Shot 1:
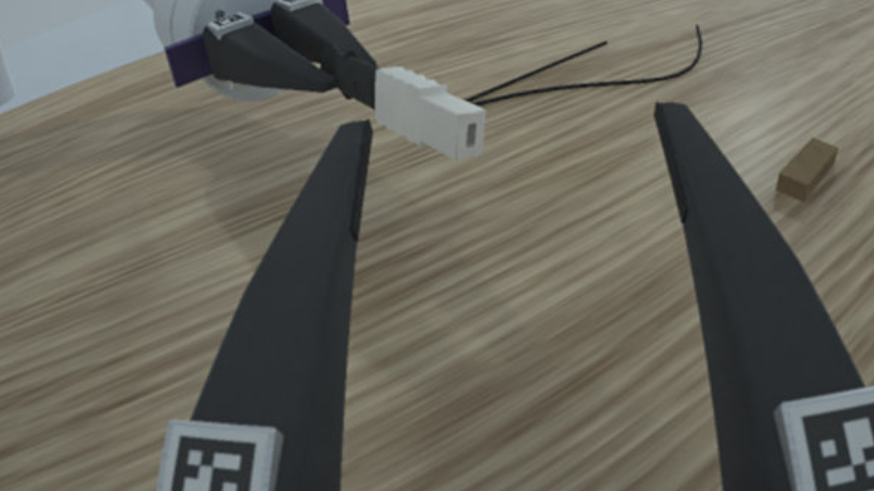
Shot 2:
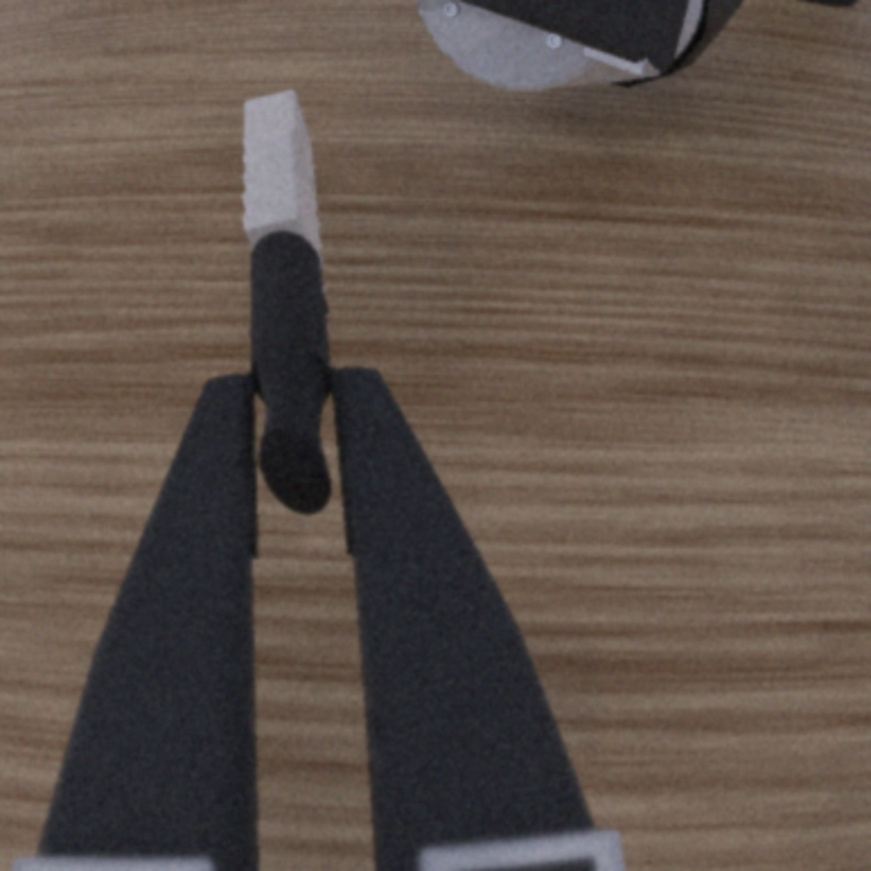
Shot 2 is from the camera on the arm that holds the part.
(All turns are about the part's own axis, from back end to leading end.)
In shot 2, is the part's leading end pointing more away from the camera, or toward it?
away

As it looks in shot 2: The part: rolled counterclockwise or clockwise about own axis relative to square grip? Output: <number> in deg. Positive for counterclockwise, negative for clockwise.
12
